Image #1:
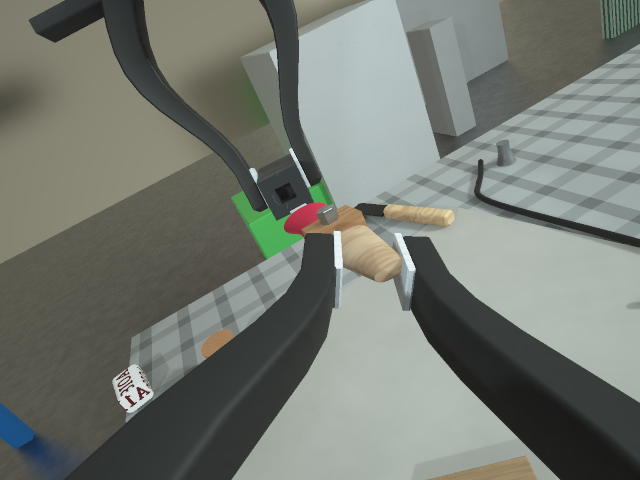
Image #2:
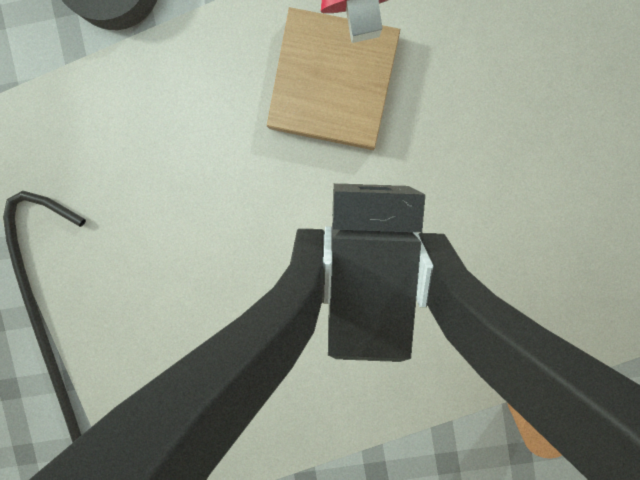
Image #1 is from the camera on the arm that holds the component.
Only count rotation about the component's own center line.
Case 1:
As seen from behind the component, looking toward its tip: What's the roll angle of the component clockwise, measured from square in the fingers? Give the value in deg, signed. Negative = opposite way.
-27.4

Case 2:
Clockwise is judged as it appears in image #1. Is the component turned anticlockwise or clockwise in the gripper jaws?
Anticlockwise
